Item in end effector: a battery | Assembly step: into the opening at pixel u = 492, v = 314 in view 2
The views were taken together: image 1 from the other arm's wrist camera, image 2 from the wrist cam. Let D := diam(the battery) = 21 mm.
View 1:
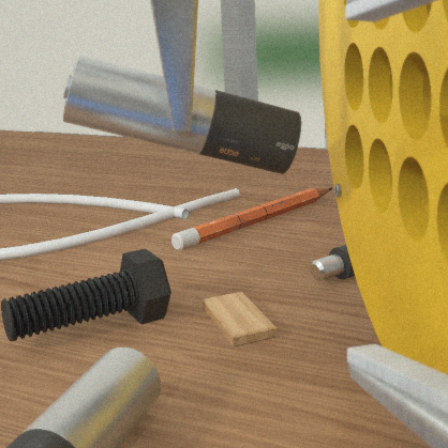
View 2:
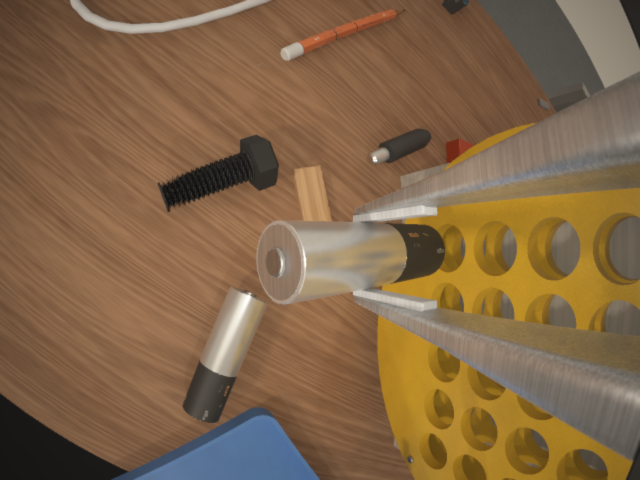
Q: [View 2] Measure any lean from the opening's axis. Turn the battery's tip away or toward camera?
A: toward
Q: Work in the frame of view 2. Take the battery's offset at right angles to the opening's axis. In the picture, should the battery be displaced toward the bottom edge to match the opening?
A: Yes
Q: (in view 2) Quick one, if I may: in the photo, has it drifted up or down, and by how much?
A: Up, 29.2 mm
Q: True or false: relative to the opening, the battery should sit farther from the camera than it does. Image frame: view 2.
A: False
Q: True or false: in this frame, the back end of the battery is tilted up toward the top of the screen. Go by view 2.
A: False
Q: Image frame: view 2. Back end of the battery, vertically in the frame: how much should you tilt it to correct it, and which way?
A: 5°, up
